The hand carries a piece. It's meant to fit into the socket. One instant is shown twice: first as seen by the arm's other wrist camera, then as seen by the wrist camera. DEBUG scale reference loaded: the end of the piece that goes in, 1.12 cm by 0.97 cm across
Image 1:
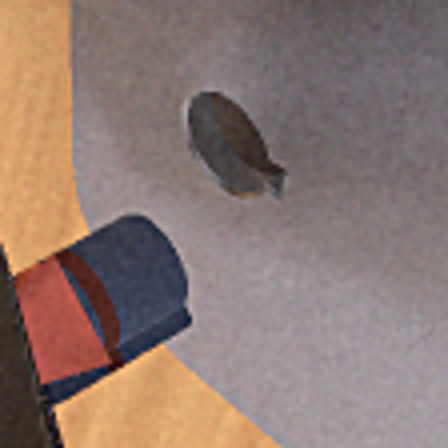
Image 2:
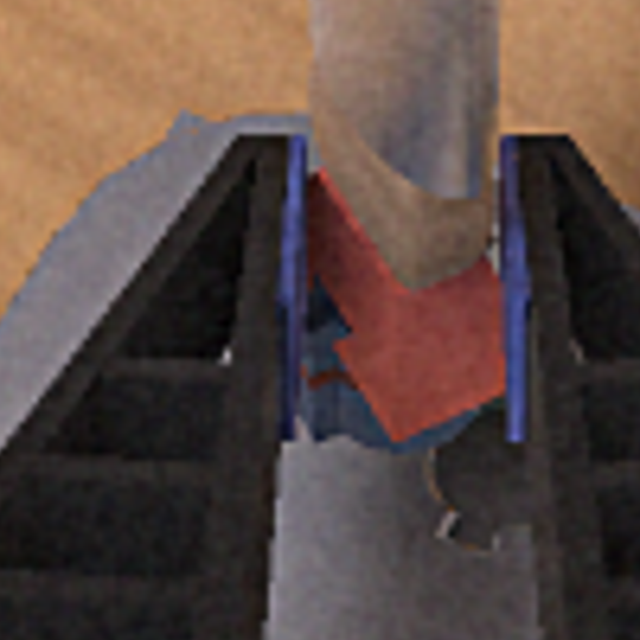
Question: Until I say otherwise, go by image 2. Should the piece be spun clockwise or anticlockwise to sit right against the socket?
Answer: anticlockwise
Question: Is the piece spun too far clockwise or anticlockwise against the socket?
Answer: clockwise
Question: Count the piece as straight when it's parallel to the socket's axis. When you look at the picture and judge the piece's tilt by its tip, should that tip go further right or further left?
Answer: The tip should go further right.
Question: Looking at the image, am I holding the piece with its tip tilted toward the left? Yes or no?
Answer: Yes
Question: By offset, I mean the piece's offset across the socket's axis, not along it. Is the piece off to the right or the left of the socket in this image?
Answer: The left
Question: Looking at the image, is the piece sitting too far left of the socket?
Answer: Yes
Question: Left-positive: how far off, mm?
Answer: 6.3 mm
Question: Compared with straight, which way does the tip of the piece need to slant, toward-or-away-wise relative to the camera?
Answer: Away from the camera
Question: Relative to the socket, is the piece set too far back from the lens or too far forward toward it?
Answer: Too far back from the lens, 1.1 mm.
